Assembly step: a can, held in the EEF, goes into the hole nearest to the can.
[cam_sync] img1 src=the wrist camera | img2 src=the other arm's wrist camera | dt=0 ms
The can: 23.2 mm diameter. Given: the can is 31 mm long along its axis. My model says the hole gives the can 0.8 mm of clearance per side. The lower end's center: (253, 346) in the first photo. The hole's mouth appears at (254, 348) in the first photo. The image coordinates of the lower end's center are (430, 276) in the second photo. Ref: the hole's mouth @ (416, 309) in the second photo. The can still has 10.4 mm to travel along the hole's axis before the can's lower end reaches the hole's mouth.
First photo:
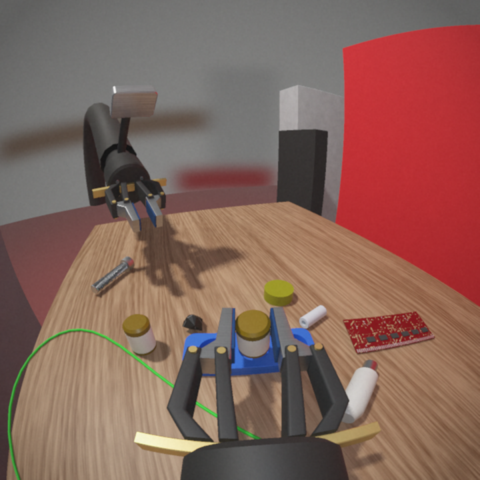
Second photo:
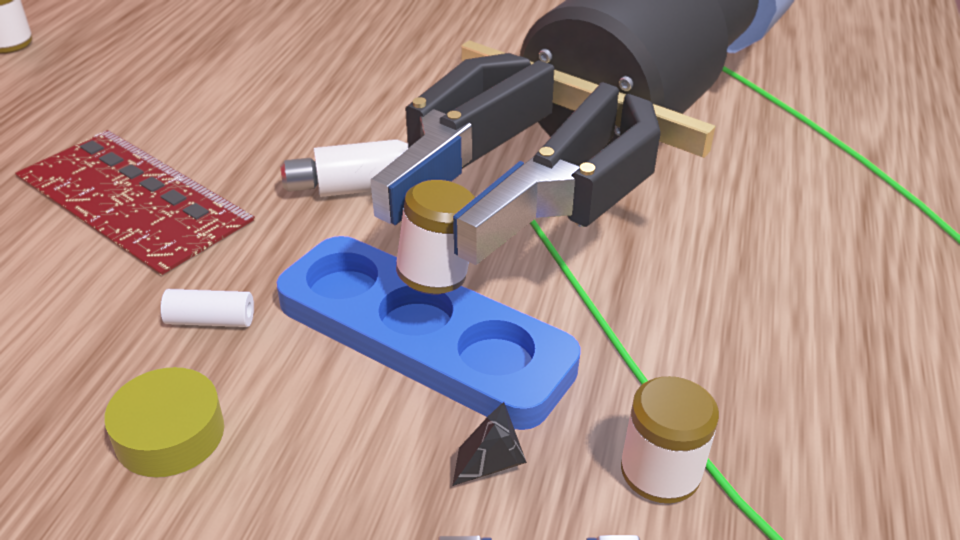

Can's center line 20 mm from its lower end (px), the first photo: (253, 331)
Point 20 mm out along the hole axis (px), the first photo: (255, 331)
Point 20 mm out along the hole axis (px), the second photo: (414, 263)
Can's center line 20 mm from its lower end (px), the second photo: (438, 226)
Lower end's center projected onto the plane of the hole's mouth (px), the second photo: (430, 299)
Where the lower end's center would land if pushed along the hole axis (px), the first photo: (253, 354)
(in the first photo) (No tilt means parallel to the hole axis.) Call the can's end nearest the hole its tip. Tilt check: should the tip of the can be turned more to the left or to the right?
left
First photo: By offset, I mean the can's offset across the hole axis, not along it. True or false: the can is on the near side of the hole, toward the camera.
True
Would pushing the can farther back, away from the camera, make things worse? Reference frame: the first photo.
No
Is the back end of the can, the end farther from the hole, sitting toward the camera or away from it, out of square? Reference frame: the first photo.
Toward the camera
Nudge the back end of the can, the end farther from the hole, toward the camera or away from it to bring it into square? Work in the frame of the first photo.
Away from it
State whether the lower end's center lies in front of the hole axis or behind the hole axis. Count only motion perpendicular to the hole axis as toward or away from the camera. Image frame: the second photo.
Behind
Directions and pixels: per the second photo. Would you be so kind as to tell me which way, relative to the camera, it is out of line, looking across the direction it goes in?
Away from the camera
